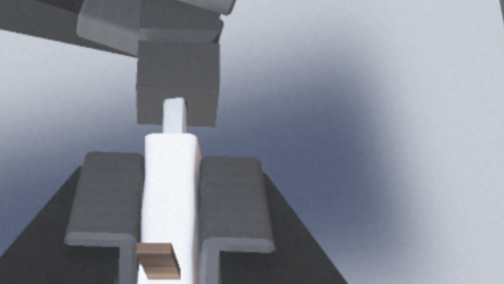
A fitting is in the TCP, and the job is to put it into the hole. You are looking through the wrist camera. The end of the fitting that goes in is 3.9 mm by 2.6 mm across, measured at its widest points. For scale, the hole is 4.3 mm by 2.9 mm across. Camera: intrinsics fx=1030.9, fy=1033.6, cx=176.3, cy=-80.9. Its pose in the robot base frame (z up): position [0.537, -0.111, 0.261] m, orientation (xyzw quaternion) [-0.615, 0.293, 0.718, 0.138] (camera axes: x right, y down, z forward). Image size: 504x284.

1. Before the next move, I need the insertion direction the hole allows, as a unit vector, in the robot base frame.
[0.00, 0.98, -0.20]
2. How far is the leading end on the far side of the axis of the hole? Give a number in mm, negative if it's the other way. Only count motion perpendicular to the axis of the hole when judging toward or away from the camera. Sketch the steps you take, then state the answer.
Leading end at [175, 104], hole at [176, 107]
Gap along the axis ≈ 4.6 mm
Pushed straight in, it lands at [176, 70]
Its miss has a component of 36.6 px toward the camera
Scale that way ≈ 3.27 px/mm
Offset = 36.6 / 3.27 = 11.2 mm
=> -11.2
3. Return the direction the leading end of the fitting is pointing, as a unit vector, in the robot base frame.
[0.00, 0.98, -0.20]
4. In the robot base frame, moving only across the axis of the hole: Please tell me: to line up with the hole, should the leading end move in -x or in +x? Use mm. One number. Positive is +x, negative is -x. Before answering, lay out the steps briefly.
Move right ≈ 0.2 mm, along [-0.22, -0.19, -0.96]
Move away from the camera ≈ 11.2 mm, along [-0.98, 0.04, 0.22]
x: 0.2 × -0.22 + 11.2 × -0.98 = -11.0 mm
=> -11.0
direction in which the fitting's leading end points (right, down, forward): [0.03, -0.82, 0.57]
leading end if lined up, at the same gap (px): [175, 139]
